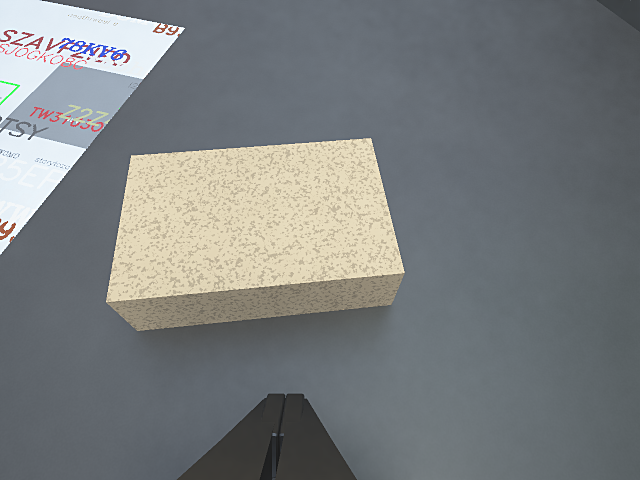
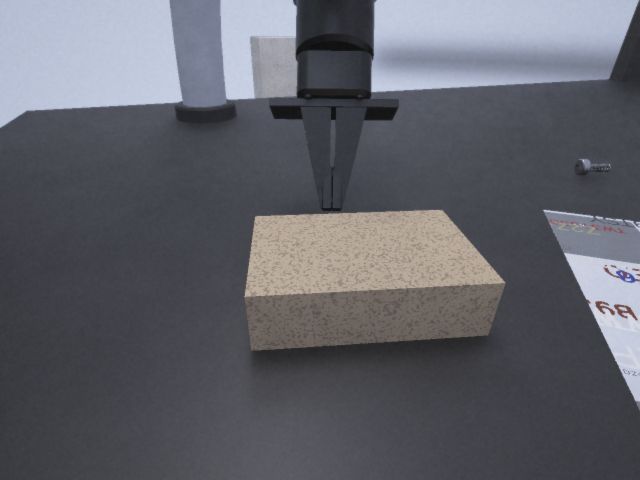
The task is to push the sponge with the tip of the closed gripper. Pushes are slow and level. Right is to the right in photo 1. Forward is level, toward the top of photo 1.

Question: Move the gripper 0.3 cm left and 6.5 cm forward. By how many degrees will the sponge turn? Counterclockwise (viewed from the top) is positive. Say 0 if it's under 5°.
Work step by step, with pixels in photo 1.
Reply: The push goes from (285, 410) to (285, 251).
In photo 1, it goes mostly up.
The center of mass is at (260, 229).
The push's line passes right of the center of mass.
Pushing up, right of the center of mass, turns it counterclockwise.
Answer: 7
